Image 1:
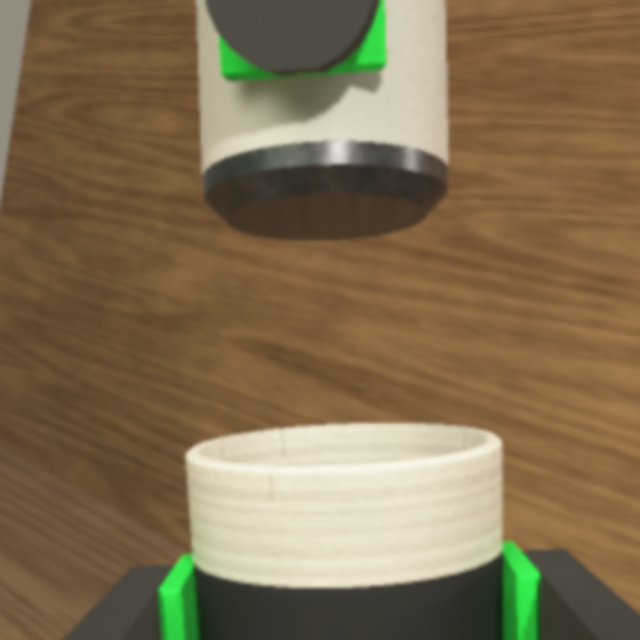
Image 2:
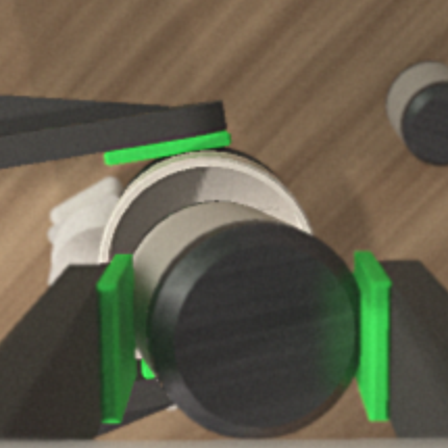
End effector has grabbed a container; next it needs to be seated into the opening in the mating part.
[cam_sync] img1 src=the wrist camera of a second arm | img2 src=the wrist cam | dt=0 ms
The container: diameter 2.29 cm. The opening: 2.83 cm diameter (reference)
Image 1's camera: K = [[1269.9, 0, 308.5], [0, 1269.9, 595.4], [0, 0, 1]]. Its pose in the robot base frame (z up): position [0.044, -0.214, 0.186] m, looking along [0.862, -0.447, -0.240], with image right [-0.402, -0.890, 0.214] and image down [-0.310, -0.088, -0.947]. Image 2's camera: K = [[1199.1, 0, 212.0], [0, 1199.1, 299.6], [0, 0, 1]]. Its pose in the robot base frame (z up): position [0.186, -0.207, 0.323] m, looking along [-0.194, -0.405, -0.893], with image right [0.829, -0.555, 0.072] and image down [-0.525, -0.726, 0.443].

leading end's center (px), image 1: [326, 219]
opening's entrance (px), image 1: [342, 443]
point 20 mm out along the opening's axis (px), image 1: [334, 231]
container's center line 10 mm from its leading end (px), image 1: [323, 110]
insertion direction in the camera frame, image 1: [0.05, 0.97, 0.25]
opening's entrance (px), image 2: [208, 267]
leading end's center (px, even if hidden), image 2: [211, 292]
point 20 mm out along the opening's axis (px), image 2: [211, 296]
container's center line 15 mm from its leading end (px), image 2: [240, 316]
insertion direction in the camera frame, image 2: [-0.02, -0.20, 0.98]
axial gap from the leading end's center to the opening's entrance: 21 mm
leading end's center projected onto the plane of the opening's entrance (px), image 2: [208, 262]
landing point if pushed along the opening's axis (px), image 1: [335, 443]

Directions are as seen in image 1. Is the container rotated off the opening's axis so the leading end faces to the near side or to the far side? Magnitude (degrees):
11 degrees to the near side

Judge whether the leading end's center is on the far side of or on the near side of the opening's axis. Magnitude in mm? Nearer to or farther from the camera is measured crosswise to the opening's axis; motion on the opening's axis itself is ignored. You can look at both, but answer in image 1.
0 mm

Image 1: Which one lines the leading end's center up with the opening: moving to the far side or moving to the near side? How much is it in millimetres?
0 mm

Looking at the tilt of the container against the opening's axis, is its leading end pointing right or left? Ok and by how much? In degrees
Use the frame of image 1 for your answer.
1 degree left

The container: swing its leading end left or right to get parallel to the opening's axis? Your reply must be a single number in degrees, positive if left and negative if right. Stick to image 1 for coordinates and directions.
-1
